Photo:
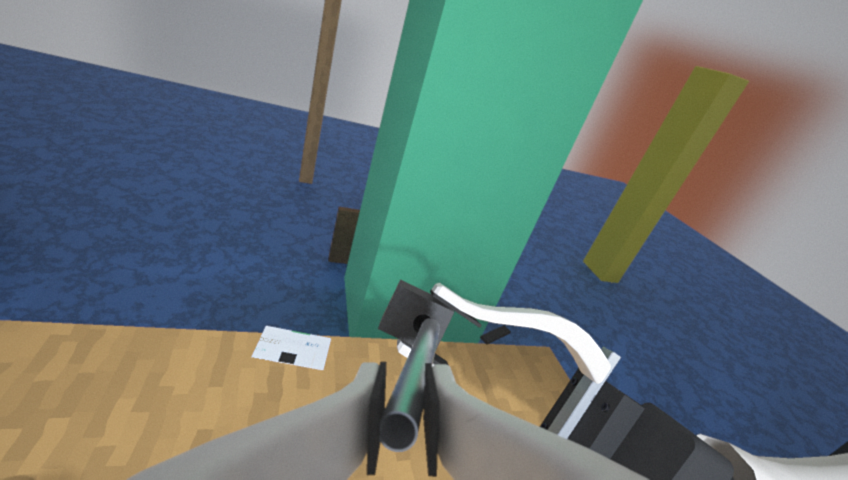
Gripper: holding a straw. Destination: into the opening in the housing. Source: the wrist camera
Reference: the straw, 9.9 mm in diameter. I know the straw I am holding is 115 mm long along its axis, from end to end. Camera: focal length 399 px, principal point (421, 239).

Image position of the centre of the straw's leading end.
(430, 327)

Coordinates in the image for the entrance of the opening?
(422, 324)

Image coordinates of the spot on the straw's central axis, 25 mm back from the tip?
(426, 339)

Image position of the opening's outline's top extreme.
(422, 314)

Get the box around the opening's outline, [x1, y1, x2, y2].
[412, 314, 433, 334]

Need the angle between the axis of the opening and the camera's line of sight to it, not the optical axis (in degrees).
12

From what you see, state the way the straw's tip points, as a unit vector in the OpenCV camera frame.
[0.09, 0.00, 1.00]

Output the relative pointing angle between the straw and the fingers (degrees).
8

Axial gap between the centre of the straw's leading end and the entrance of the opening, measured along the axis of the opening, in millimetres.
Unclear when looking along the axis: about 0 to 11 mm. A look from the side would settle it.

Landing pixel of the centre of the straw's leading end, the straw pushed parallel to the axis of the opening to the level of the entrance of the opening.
(430, 327)

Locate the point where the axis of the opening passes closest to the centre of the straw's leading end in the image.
(423, 324)

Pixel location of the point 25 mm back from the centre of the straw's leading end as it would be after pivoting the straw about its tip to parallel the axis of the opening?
(433, 339)

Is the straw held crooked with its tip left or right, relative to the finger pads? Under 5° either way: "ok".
Right

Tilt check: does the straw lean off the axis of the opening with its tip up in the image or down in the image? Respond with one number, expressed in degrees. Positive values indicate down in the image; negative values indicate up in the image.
0

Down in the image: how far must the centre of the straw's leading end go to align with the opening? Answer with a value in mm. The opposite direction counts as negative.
-1

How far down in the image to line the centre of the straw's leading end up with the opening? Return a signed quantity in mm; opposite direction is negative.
-1

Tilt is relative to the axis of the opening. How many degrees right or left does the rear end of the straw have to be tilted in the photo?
7° right.

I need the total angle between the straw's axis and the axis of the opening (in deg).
7
